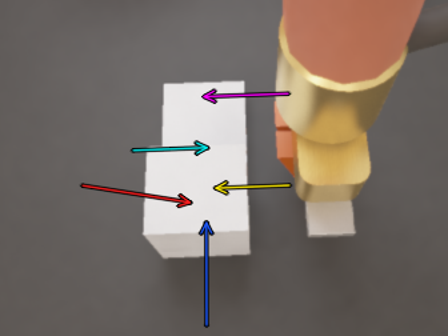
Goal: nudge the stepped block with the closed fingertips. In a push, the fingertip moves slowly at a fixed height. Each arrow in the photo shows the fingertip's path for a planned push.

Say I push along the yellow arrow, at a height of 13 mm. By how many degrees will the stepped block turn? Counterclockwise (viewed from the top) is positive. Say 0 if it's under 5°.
0
